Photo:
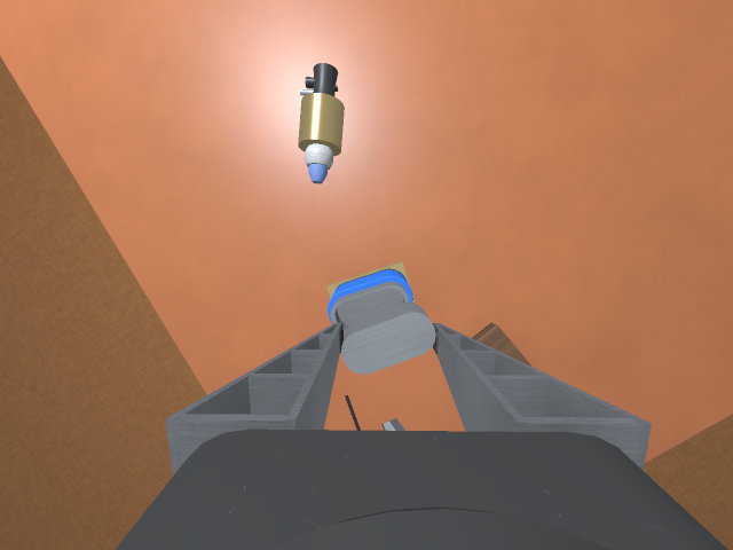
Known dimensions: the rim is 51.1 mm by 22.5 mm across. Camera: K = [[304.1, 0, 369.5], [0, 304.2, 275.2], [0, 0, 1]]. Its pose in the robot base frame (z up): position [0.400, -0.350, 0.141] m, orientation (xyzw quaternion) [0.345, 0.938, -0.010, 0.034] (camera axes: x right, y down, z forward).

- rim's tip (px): (369, 309)
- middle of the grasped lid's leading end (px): (386, 330)
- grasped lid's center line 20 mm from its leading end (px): (388, 341)
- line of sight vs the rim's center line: 16°
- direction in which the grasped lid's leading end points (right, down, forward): [-0.01, -0.14, 0.99]
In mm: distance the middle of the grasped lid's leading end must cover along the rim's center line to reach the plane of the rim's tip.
Hard to tell from this far: about 0 to 5 mm. A closer look would settle it.
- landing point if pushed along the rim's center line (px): (386, 329)
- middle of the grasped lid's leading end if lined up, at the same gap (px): (369, 310)
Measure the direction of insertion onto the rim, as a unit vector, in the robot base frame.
[-0.07, -0.16, -0.98]
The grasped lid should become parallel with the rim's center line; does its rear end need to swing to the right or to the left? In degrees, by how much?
left, 1°
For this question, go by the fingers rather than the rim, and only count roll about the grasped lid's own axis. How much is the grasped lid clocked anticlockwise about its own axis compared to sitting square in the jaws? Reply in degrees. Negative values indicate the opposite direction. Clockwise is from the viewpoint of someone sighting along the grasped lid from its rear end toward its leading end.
21
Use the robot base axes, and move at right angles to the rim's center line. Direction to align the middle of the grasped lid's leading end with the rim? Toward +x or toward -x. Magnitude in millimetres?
-x, 1 mm
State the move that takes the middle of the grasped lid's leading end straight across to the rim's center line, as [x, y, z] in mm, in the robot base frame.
[-0.9, -16.6, 2.8]
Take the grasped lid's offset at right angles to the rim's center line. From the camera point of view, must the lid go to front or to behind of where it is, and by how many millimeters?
To front, 14 mm
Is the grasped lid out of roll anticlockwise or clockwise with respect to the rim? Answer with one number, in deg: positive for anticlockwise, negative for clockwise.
3
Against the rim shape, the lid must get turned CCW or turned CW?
CW
